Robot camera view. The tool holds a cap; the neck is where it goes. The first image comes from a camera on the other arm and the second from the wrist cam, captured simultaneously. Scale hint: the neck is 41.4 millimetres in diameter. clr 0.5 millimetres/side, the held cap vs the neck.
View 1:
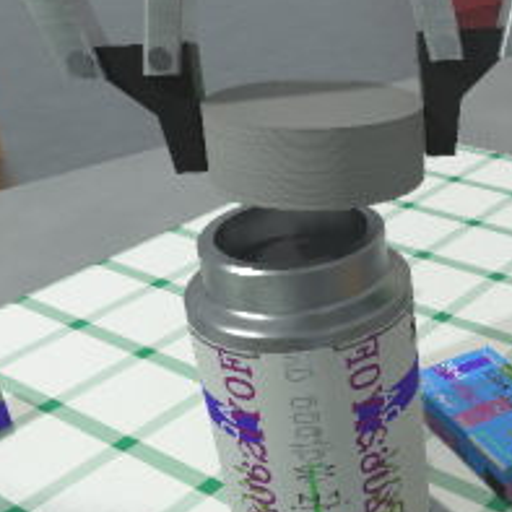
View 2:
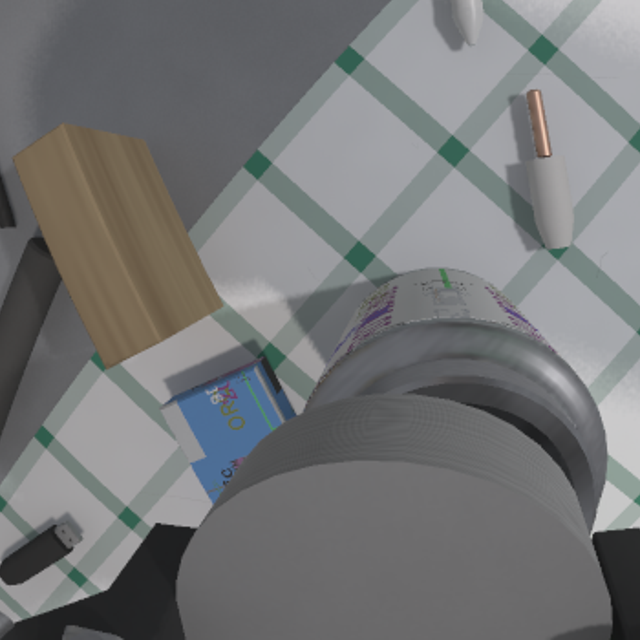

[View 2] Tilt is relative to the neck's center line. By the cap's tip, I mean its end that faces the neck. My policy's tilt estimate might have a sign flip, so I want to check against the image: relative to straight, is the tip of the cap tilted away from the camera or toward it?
The tip is tilted toward the camera.

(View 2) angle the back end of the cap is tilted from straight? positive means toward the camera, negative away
-4°

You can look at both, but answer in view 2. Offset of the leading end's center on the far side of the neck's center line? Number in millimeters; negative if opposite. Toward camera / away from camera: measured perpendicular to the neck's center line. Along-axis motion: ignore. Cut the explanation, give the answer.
-0.4

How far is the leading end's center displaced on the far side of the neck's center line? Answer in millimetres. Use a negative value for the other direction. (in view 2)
-0.4

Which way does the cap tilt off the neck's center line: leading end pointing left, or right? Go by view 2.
Right
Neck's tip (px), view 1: (291, 229)
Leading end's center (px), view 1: (319, 176)
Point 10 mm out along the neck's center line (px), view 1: (285, 187)
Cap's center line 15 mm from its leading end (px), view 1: (315, 107)
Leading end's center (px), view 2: (400, 557)
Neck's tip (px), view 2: (456, 514)
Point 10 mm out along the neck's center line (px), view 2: (461, 550)
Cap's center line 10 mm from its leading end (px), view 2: (394, 608)
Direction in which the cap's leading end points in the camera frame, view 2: [0.06, -0.09, 0.99]
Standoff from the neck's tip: 11.8 mm
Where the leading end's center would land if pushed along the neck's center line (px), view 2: (402, 514)
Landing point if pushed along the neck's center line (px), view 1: (325, 226)
